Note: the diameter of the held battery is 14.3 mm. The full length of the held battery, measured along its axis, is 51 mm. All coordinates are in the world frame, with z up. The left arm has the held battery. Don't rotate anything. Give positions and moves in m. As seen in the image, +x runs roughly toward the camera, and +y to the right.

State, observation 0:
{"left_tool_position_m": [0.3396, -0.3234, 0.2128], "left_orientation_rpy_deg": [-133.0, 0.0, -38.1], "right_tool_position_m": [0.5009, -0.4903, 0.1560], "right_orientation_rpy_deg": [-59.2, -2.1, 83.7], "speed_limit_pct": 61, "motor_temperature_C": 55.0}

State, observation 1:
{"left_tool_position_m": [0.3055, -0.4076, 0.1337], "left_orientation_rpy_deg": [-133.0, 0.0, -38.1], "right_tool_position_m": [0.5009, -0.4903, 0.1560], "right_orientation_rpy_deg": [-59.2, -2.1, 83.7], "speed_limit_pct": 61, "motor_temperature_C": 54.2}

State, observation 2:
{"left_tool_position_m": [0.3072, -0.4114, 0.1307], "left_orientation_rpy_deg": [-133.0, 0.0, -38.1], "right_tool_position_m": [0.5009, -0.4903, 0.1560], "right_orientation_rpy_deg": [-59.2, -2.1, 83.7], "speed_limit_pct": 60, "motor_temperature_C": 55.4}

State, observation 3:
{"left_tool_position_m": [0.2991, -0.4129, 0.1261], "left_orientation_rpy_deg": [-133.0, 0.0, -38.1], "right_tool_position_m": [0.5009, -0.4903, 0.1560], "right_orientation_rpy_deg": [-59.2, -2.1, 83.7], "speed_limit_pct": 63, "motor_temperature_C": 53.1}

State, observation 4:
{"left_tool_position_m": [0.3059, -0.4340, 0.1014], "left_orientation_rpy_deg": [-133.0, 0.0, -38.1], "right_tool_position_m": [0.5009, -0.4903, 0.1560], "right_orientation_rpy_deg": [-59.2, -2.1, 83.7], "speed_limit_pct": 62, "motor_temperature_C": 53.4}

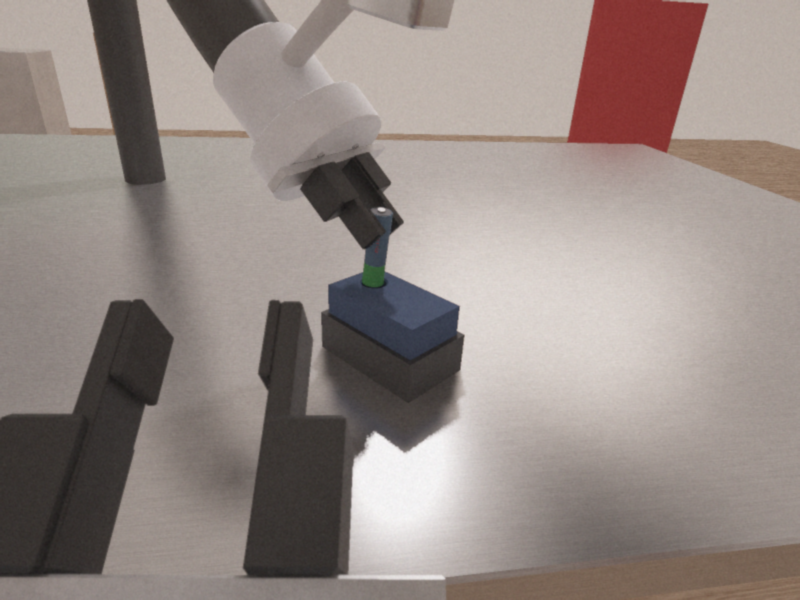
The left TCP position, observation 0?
[0.3396, -0.3234, 0.2128]
